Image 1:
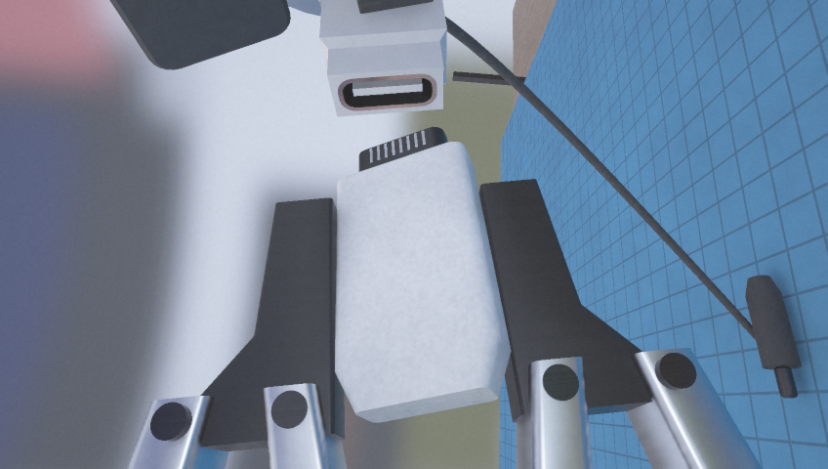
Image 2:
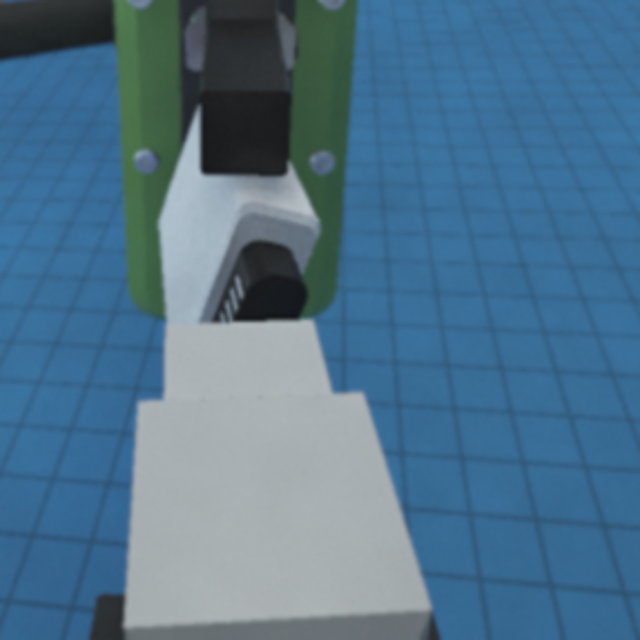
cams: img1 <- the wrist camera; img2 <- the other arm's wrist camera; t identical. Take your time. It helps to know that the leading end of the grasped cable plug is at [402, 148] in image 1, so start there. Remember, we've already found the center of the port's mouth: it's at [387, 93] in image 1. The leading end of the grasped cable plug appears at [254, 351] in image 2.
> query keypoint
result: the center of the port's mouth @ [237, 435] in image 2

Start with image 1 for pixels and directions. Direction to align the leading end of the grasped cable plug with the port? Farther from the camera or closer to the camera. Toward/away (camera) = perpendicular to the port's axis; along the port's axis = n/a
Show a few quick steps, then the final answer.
Image 1: tip at [402, 148], port at [387, 93]
Image 2: tip at [254, 351], port at [237, 435]
Let g be the gap along the axis, d the offset away from image 1's camera, and s the offset to the right in image 1
s ≈ 2.2 mm
In image 1 it looks 10.1 mm out along the axis: 0.68 g + 0.73 d - 0.01 s = 10.1
In image 2 it looks 2.4 mm across the axis (right is positive): 1.0 d - 0.05 s = 2.4
Solving: g = 12.2 mm, d = 2.5 mm
Answer: closer

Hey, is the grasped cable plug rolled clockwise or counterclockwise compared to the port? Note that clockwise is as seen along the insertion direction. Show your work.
Across its tip, its midline runs from [361, 162] to [445, 133]
Matched to the port, that would run from [357, 152] to [447, 144]
So it's rolled about 19° counterclockwise
Answer: counterclockwise

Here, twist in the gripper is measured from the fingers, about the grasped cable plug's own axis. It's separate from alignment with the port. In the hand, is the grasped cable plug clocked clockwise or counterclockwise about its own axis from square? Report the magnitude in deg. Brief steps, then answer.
Across its tip, its midline runs from [361, 162] to [445, 133]
Square in the fingers, that would run from [357, 152] to [447, 144]
So it's rolled about 19° counterclockwise
Answer: 19° counterclockwise

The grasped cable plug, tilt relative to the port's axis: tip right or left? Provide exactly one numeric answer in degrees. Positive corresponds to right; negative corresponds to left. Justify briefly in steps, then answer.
Tip at [402, 148]
30 mm back along its center line: [416, 291]
If it were straight, that would be at [412, 297]
The difference has a component of 3.9 px right
At about 6.55 px/mm, that's 3.9 / 6.55 = 0.6 mm
Its back end leans asin(0.6 / 30) = 1° that way, so its tip points left
Answer: -1

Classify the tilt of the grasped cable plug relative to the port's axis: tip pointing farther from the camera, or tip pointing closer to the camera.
farther

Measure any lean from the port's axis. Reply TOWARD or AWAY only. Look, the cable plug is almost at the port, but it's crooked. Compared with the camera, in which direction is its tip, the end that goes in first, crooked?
AWAY

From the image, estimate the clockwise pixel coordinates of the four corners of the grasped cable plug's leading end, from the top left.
[354, 152], [440, 122], [450, 144], [368, 171]

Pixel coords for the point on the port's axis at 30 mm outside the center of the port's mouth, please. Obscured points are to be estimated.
[393, 222]

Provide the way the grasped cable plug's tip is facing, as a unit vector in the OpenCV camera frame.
[-0.09, -0.81, 0.58]

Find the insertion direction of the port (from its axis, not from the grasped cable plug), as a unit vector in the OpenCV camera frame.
[-0.07, -0.85, 0.53]

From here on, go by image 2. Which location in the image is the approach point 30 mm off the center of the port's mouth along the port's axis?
[217, 233]

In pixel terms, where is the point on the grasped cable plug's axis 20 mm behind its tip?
[228, 242]

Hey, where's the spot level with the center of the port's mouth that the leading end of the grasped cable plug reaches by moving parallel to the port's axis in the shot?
[269, 454]

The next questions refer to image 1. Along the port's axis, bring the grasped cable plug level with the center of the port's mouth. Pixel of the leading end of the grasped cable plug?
[399, 102]
